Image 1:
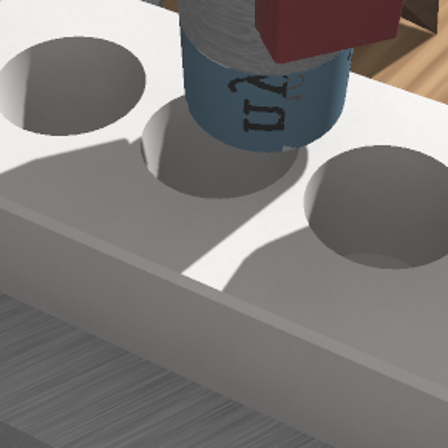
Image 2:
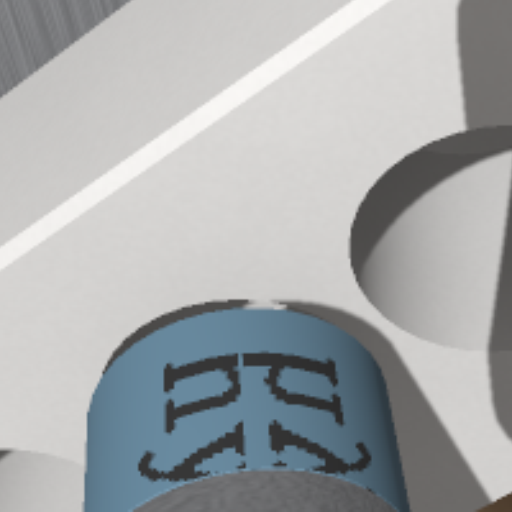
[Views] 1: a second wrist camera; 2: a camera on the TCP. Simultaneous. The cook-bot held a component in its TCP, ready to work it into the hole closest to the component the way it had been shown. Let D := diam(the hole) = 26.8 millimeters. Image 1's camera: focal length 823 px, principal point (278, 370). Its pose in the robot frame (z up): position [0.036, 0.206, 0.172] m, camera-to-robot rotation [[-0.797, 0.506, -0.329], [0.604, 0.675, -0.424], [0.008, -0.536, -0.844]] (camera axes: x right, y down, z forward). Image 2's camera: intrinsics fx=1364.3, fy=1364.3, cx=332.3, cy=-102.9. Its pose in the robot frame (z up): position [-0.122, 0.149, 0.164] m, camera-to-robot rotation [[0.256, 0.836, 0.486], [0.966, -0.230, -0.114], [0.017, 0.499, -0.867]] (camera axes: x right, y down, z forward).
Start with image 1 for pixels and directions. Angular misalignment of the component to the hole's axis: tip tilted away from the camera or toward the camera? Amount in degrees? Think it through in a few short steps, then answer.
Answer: If it were straight, the component would be seen about 51° from end-on
It's seen about 46° from end-on
Its rear end leans 51 - 46 = 5° toward the camera, so its tip points away from the camera
Answer: Away, 5°

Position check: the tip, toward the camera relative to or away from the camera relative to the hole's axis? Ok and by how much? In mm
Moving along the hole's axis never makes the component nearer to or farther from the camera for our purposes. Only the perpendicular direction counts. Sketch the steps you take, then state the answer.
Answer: Image 1: tip at (265, 92), hole at (220, 140)
Image 2: tip at (239, 412), hole at (241, 401)
Let g be the gap along the axis, d the offset away from image 1's camera, and s the offset to the right in image 1
s ≈ 7.7 mm
In image 1 it looks 7.1 mm out along the axis: 0.74 g + 0.67 d - 0.02 s = 7.1
In image 2 it looks -0.1 mm across the axis (right is positive): -0.96 d + 0.27 s = -0.1
Solving: g = 7.7 mm, d = 2.3 mm
Answer: Away, 2.3 mm
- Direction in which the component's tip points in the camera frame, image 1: [-0.05, 0.45, 0.89]
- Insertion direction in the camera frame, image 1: [-0.01, 0.54, 0.84]
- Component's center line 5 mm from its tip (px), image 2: (242, 461)
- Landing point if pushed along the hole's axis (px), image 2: (242, 342)
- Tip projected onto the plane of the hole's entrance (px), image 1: (265, 130)
